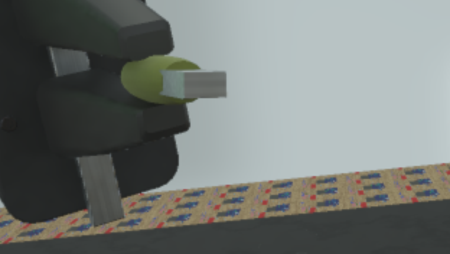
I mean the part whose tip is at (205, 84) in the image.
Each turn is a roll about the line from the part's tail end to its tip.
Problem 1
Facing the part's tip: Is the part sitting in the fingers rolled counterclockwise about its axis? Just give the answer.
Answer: No

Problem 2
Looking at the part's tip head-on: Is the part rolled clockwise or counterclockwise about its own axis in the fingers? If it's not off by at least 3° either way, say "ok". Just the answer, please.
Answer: Clockwise

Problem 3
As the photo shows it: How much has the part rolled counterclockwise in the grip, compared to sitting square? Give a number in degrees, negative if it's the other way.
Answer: -11

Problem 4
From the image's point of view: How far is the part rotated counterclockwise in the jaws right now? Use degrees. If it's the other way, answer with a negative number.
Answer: -11
